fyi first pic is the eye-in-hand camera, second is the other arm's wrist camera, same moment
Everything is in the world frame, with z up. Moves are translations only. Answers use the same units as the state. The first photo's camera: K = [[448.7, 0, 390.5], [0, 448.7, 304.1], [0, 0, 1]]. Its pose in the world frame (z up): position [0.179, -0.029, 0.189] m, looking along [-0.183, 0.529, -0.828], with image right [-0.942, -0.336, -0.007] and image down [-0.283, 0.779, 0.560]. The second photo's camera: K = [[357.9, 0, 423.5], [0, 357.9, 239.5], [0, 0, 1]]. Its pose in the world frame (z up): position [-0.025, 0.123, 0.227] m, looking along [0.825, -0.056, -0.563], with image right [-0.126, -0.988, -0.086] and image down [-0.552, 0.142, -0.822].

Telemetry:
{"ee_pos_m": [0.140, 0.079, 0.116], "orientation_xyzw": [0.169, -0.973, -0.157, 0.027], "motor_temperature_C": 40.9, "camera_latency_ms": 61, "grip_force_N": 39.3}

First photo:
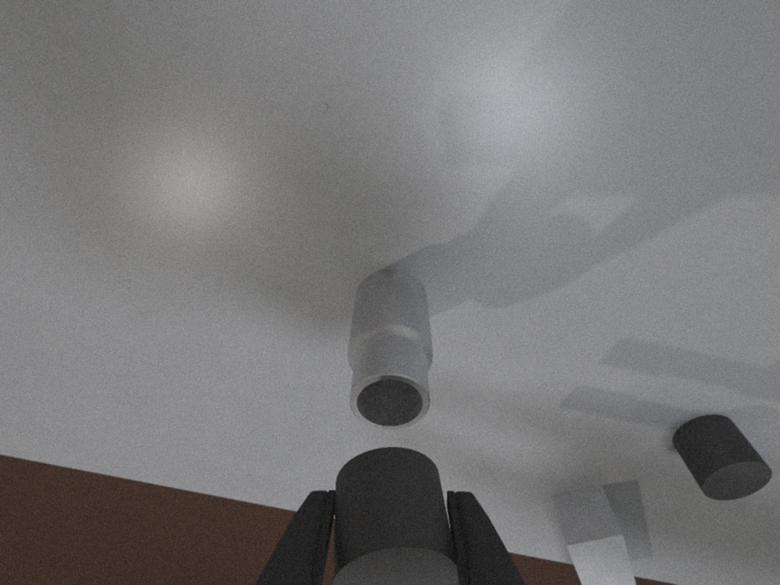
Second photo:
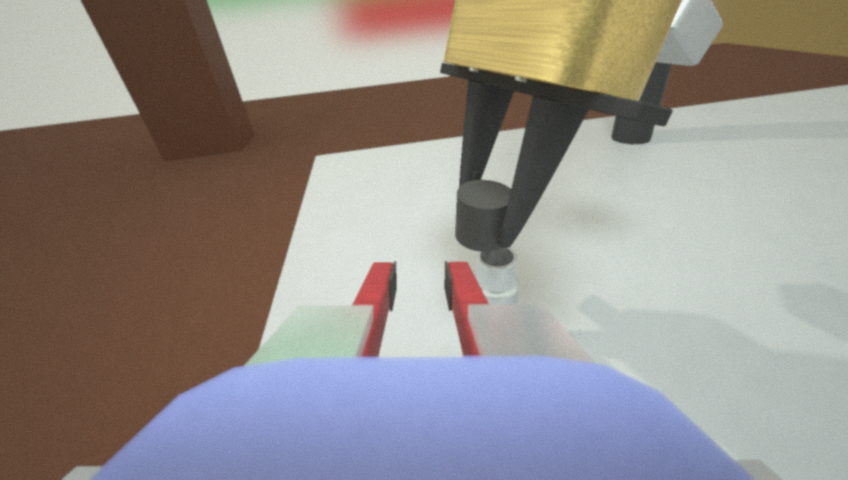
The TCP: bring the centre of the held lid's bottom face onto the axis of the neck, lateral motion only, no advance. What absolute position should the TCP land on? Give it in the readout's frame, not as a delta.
[0.143, 0.068, 0.116]
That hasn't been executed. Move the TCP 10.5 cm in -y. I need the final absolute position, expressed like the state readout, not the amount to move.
[0.140, -0.026, 0.116]
